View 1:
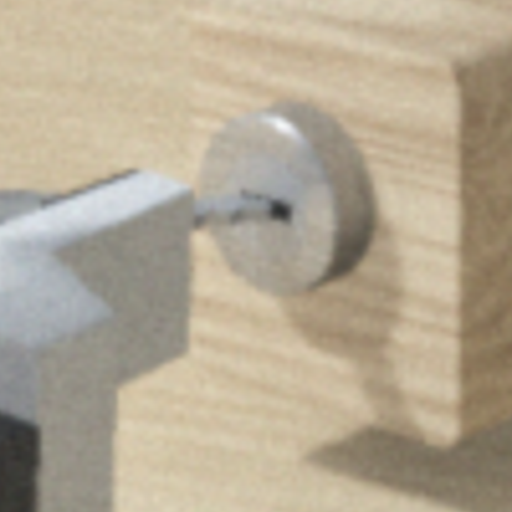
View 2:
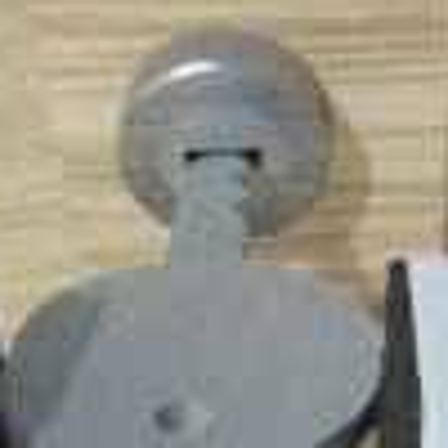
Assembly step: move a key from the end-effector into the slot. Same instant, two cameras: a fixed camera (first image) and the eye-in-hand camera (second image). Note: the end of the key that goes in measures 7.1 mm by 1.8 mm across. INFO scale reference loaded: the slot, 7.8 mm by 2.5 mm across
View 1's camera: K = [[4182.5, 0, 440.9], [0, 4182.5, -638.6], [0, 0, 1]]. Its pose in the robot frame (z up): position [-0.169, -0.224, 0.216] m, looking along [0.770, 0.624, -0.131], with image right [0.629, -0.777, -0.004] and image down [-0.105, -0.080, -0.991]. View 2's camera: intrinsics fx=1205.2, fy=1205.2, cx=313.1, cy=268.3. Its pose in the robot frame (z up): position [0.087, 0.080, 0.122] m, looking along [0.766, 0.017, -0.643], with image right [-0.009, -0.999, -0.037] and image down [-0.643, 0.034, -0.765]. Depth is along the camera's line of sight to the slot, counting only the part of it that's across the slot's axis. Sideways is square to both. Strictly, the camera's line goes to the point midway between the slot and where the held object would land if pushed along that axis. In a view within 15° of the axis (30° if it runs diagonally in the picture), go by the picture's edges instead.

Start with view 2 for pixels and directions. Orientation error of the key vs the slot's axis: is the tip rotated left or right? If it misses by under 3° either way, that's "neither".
neither
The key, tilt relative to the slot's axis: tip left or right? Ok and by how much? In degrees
Right, 1.3°
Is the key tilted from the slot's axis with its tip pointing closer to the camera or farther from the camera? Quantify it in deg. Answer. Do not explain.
Farther, 11.2°
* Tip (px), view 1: (264, 208)
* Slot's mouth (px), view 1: (265, 207)
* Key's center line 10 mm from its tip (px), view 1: (208, 214)
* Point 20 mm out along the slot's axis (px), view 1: (149, 252)
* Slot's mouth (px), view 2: (223, 159)
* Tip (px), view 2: (223, 162)
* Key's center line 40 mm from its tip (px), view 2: (191, 389)
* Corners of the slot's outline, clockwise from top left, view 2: (183, 151), (261, 148), (263, 168), (186, 171)
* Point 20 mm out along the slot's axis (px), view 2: (212, 290)
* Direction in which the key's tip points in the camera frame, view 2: [-0.01, -0.48, 0.88]
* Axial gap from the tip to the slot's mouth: 0.3 mm
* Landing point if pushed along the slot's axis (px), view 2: (223, 160)
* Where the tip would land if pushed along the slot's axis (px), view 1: (266, 207)
